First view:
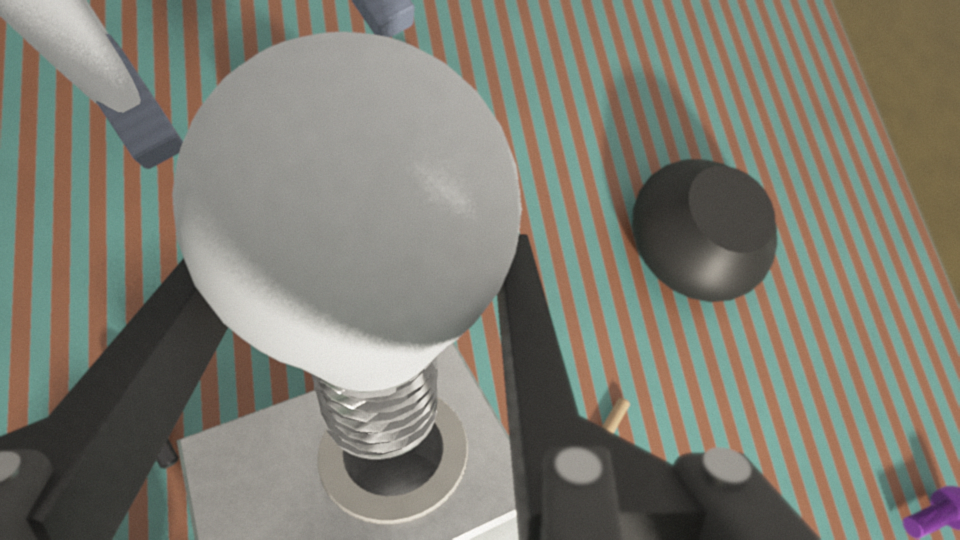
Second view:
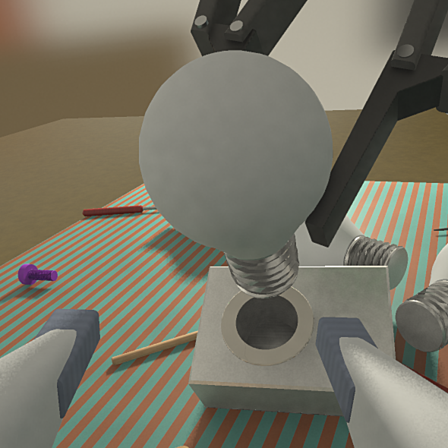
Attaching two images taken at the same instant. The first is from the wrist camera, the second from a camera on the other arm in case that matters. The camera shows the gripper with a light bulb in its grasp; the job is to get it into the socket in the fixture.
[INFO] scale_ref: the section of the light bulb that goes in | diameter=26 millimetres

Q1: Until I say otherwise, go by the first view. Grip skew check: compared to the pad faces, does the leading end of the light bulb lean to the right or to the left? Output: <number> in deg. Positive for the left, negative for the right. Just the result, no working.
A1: 1

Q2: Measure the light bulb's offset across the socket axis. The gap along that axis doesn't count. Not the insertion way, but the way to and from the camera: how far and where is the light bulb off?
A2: 7 mm too close to the camera

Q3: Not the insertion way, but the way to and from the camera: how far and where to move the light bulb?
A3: 7 mm farther from the camera

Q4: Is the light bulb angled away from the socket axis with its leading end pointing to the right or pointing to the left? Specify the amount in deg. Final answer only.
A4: left, 1°

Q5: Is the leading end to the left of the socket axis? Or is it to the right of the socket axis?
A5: left

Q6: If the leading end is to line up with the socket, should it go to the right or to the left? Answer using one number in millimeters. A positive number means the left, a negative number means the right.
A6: -1

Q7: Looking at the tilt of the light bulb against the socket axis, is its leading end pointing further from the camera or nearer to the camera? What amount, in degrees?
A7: 0°
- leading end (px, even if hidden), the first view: [381, 410]
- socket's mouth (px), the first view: [393, 448]
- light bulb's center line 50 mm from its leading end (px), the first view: [360, 244]
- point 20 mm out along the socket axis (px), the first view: [387, 406]
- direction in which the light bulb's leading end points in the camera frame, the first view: [-0.04, 0.71, 0.71]
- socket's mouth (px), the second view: [266, 320]
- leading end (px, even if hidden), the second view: [265, 270]
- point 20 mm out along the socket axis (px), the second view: [260, 296]
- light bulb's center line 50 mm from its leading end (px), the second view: [240, 175]
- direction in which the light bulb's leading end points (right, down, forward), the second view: [0.19, 0.57, 0.80]
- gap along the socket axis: 29 mm
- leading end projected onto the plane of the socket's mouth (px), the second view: [274, 308]
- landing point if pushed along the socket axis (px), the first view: [391, 471]
